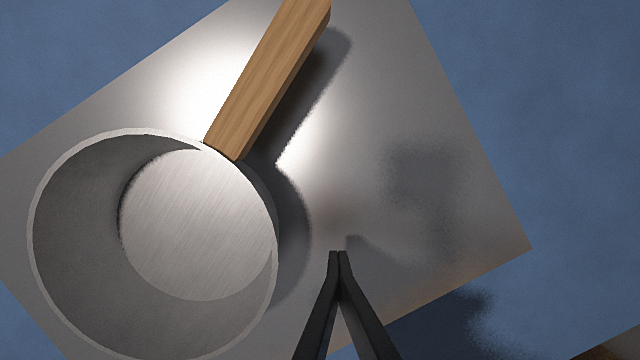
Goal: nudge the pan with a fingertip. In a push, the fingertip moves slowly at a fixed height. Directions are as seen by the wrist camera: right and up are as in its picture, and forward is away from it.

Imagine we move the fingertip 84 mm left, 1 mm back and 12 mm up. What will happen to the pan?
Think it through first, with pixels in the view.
The push goes from (337, 265) to (205, 247).
In the view, it goes mostly left.
The center of mass is at (189, 228). Projected to the push's height, it's at (169, 240).
The push's line passes through the center of mass.
Pushing left, through the center of mass, slides it with almost no turn.
Answer: It slides along with almost no turn.

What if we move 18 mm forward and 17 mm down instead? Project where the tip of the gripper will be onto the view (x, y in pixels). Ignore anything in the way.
(335, 279)

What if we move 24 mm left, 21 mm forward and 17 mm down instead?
(302, 278)

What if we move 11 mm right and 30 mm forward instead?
(349, 251)

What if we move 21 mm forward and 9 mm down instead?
(335, 267)
